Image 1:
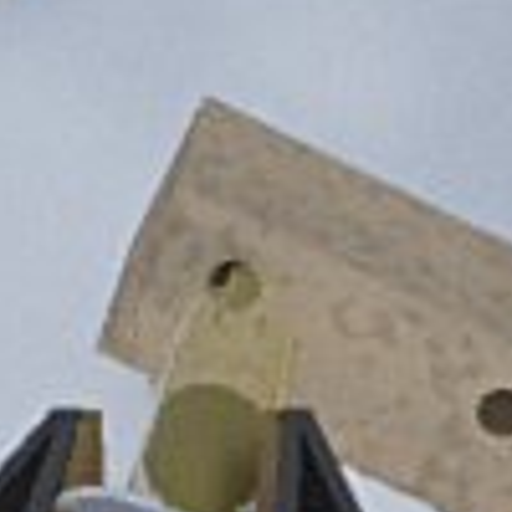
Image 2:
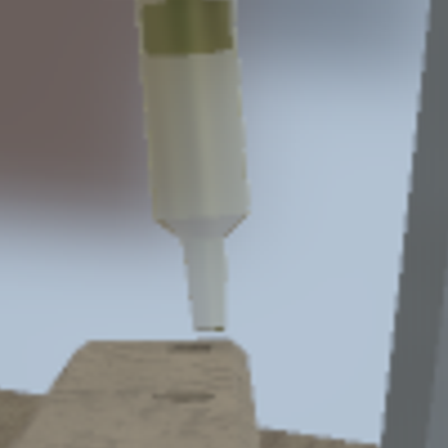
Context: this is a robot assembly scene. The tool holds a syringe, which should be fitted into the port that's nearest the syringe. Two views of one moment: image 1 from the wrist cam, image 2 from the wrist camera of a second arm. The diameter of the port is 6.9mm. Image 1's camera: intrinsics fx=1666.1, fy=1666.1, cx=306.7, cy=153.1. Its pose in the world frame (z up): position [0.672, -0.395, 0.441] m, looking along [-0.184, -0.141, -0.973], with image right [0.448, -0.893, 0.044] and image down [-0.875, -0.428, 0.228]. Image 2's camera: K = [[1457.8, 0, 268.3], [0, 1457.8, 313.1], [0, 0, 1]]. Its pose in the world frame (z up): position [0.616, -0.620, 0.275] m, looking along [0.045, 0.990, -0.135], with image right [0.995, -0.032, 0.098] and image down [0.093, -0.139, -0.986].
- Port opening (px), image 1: (233, 285)
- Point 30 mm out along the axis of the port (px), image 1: (215, 393)
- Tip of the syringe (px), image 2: (210, 330)
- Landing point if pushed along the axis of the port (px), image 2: (210, 349)
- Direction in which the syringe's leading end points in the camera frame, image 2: [0.07, 0.99, 0.09]
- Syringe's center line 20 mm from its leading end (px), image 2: (199, 182)
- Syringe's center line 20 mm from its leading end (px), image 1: (230, 355)
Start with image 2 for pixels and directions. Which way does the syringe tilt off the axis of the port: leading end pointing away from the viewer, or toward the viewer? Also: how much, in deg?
2° toward
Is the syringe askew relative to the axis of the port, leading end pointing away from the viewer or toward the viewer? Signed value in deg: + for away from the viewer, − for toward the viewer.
-2
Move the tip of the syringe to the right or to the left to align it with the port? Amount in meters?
0.003 m left
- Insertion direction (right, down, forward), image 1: [0.02, -0.31, 0.95]
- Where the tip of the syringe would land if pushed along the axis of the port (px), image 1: (251, 271)
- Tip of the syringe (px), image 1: (249, 279)
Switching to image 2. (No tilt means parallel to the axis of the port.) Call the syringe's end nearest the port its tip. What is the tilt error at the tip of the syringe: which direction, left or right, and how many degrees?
Right, 4°
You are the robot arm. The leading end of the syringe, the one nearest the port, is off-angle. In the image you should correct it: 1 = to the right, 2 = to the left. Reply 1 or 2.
2
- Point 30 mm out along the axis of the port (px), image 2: (187, 127)
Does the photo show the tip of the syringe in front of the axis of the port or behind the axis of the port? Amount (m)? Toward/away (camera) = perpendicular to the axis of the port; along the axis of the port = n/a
0.001 m in front
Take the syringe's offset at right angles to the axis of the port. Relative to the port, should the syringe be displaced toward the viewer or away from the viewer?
Away from the viewer
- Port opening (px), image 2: (190, 348)
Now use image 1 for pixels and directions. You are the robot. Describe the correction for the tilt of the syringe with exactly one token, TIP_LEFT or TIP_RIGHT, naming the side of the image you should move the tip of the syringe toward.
TIP_LEFT
